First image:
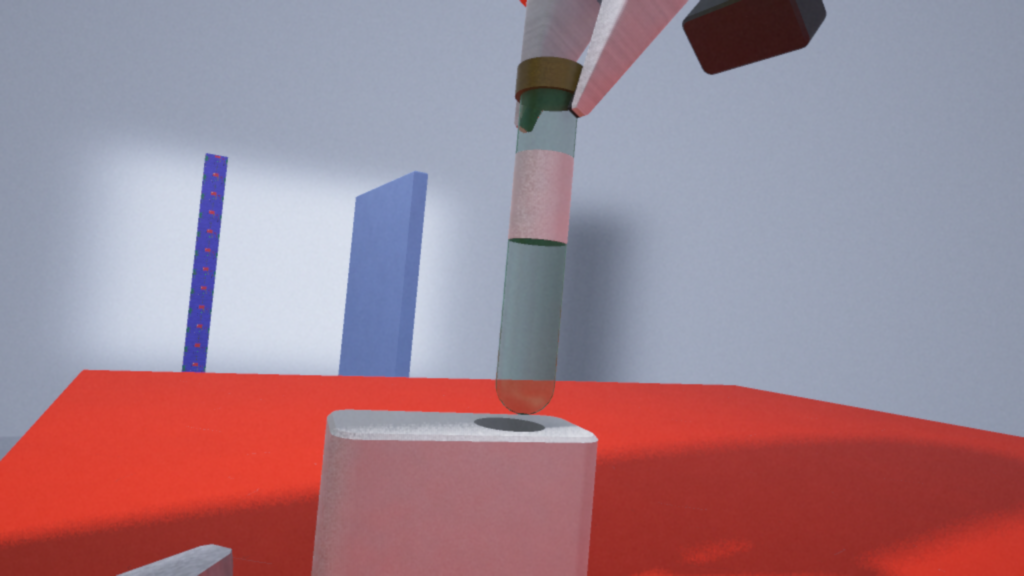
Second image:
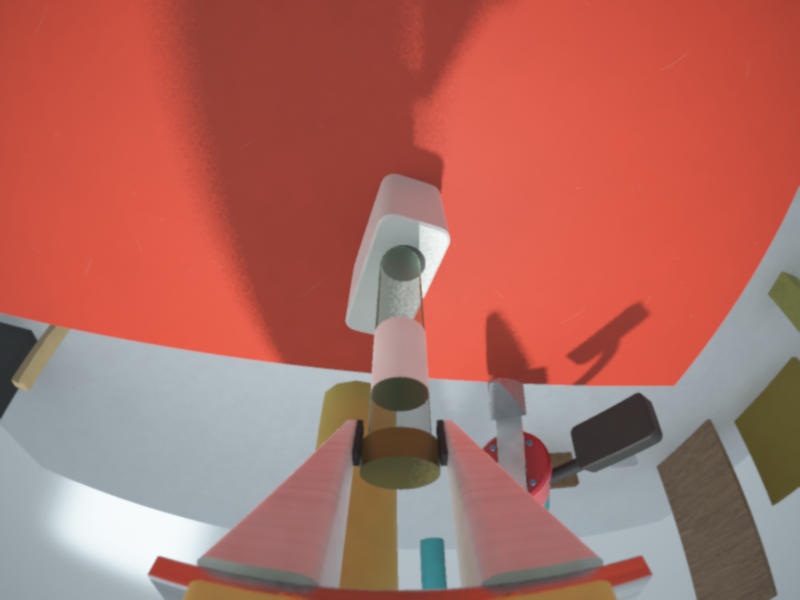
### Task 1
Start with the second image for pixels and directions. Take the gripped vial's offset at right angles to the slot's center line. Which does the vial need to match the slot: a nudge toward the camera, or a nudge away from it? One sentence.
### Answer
It needs a nudge away from the camera.

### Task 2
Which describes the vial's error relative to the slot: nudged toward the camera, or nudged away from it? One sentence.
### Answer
It's nudged toward the camera.

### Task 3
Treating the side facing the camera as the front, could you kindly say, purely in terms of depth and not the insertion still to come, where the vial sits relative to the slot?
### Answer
In front of it

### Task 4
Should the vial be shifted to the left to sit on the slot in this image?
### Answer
No

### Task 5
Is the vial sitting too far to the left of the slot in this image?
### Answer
Yes
